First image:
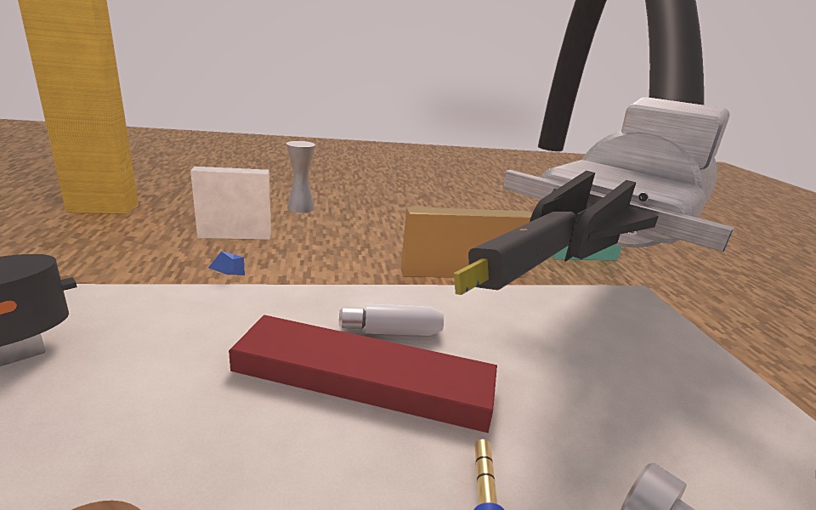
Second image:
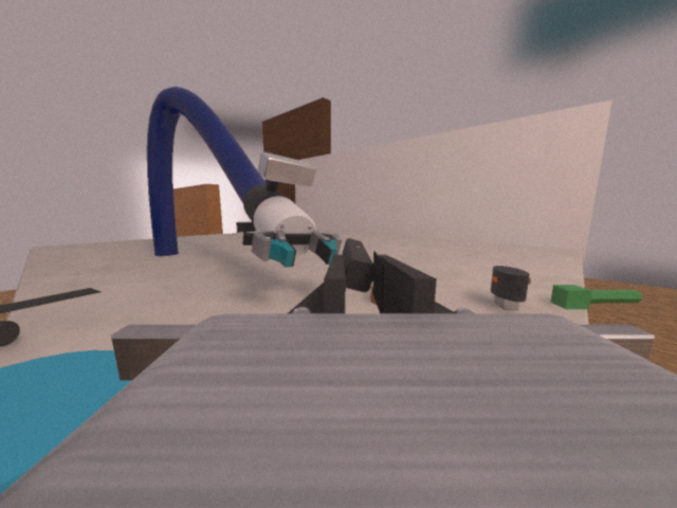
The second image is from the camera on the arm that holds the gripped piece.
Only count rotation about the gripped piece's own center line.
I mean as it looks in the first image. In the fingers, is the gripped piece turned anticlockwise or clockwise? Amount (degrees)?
Anticlockwise, 15°
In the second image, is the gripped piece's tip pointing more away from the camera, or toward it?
Away
